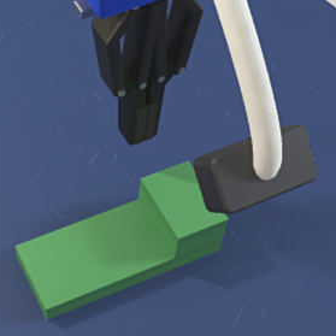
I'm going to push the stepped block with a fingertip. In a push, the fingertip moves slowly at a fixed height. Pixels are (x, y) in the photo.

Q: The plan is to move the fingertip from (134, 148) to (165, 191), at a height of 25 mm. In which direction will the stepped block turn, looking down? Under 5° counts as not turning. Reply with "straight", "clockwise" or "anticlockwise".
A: clockwise

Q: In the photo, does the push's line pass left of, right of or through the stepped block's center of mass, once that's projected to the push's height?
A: Right of it

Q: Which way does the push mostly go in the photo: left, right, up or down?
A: down
